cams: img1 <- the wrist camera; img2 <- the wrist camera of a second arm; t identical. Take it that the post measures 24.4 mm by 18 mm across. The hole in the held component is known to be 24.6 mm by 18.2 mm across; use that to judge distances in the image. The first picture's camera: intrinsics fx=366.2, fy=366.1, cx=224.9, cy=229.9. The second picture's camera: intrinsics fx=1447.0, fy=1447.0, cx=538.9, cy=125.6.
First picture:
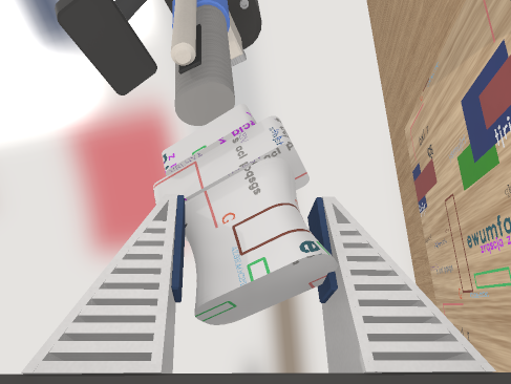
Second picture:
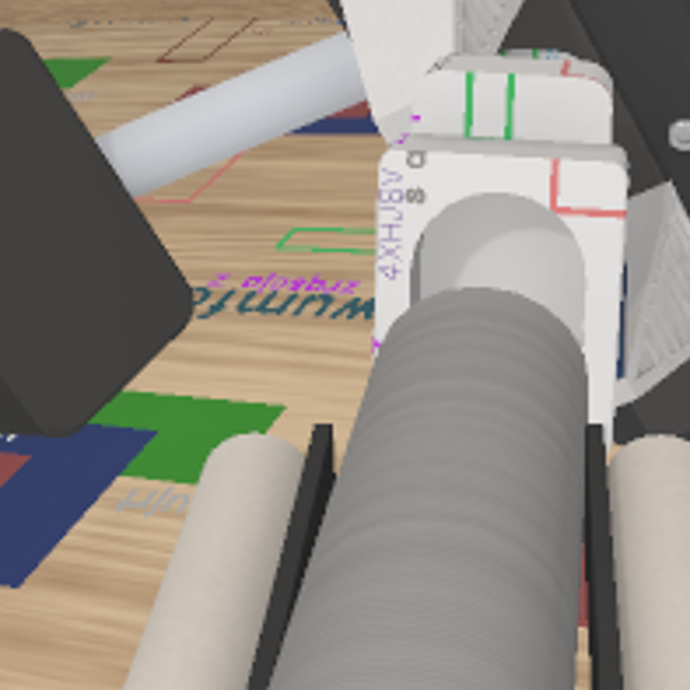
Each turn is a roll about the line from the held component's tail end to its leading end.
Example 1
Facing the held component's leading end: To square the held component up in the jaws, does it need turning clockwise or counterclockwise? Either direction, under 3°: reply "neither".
Counterclockwise

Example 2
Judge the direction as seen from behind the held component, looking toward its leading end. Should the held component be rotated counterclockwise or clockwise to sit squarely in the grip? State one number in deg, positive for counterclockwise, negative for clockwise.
-30

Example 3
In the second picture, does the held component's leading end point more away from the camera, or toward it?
Toward
